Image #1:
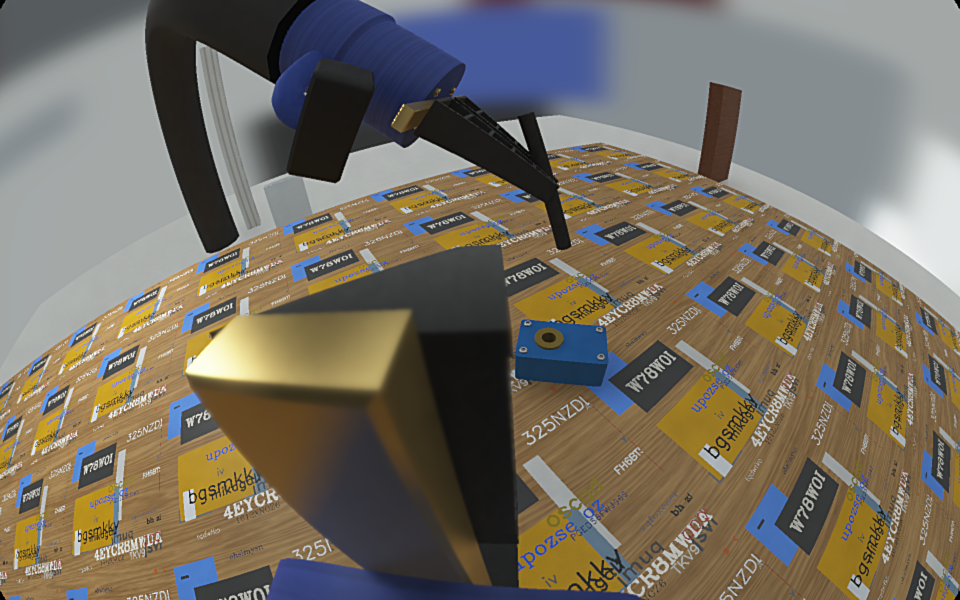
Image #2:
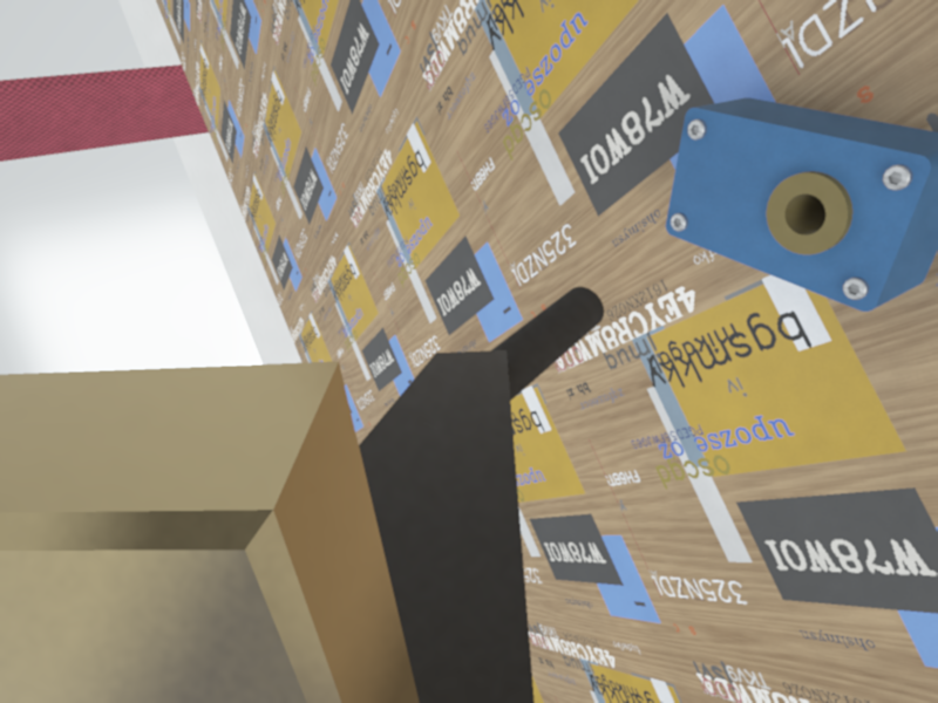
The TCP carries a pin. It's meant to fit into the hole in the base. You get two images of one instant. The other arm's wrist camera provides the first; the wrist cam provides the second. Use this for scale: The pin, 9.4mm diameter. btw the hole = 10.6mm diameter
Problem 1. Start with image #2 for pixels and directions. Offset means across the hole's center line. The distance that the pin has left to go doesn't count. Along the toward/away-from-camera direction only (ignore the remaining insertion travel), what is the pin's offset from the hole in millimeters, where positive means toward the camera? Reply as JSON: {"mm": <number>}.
{"mm": -7.9}

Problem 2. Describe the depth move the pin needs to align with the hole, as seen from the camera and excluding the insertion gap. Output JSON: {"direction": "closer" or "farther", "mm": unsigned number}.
{"direction": "closer", "mm": 7.9}

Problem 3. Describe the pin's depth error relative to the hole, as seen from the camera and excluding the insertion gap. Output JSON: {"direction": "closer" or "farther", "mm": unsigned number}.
{"direction": "farther", "mm": 7.9}

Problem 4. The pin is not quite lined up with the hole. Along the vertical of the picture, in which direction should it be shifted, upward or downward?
Upward

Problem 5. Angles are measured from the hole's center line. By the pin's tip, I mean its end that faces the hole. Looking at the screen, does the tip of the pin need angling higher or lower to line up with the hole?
Lower

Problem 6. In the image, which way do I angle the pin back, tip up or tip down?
Tip down

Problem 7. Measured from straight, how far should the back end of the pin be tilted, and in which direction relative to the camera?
11.9°, away from the camera

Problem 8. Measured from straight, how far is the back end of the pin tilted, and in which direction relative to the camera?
11.9°, toward the camera
